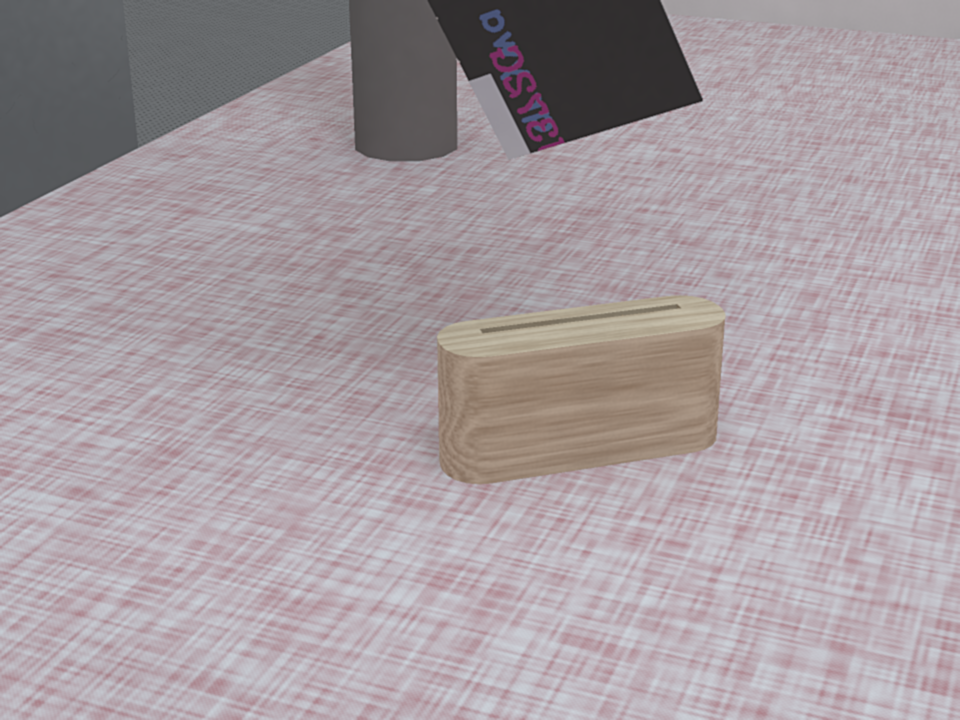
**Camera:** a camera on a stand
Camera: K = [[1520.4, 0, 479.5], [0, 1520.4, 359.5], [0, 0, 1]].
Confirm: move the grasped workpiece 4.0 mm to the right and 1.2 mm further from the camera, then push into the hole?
Not yet. That move goes the wrong way. Tilt the grasped workpiece's back end 25.0° to the right and 7.4° further from the camera, pivoting on its bottom. Roll it 35.1° anticlockwise, as seen from its back end. Move the grasped workpiece 4.0 mm to the left and 1.2 mm further from the camera. Then push it straight in.
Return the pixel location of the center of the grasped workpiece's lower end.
(603, 131)
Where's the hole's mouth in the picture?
(581, 318)
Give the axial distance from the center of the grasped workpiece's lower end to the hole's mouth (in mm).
51.9
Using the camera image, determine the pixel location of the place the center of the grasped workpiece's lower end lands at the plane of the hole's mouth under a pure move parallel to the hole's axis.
(596, 320)
